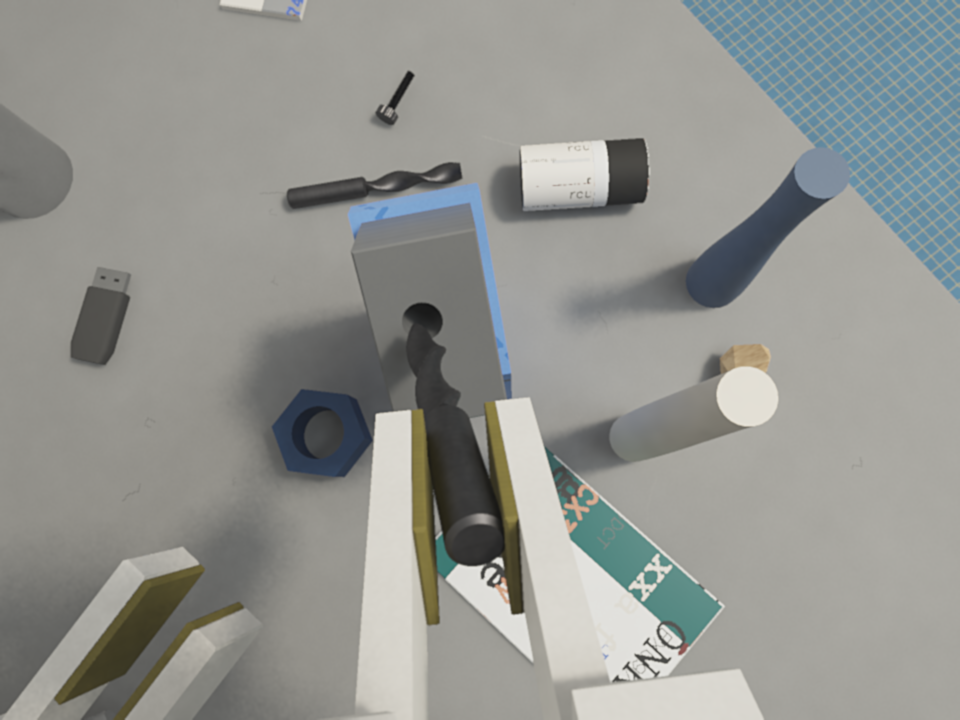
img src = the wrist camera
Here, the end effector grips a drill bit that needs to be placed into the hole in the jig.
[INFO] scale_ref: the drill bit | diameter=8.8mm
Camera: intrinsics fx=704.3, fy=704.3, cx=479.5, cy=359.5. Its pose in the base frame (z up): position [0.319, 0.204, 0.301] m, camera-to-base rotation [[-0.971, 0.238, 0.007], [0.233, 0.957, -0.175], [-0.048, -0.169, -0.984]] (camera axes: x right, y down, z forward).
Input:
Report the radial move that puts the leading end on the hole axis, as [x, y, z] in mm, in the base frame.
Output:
[-0.2, -1.1, 0.8]

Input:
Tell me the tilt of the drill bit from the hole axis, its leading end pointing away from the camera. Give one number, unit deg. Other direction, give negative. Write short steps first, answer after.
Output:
If it were straight, the drill bit would be seen about 23° from end-on
It's seen about 22° from end-on
Its back end leans 23 - 22 = 1° toward the camera, so its leading end points away from the camera
=> 1

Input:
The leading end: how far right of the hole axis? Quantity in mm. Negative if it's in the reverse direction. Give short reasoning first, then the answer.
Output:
Leading end at (422, 339), hole at (422, 321)
Gap along the axis ≈ 7.5 mm
Pushed straight in, it lands at (423, 326)
Its miss has a component of 1.0 px right
Scale that way ≈ 4.17 px/mm
Offset = 1.0 / 4.17 = 0.2 mm
=> 0.2

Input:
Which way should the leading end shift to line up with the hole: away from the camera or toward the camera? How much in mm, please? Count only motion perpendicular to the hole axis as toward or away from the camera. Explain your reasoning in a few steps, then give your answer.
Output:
Leading end at (422, 339), hole at (422, 321)
Gap along the axis ≈ 7.5 mm
Pushed straight in, it lands at (423, 326)
Its miss has a component of 5.3 px away from the camera
Scale that way ≈ 3.87 px/mm
Offset = 5.3 / 3.87 = 1.4 mm
=> toward, 1.4 mm

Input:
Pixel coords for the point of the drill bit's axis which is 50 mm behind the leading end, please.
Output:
(452, 449)

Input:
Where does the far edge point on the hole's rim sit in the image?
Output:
(421, 340)

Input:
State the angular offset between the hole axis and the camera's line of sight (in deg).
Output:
22 degrees

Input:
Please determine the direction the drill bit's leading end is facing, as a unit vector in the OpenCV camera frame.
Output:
[-0.17, -0.40, 0.90]

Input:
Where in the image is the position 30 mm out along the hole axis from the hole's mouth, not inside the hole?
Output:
(420, 376)
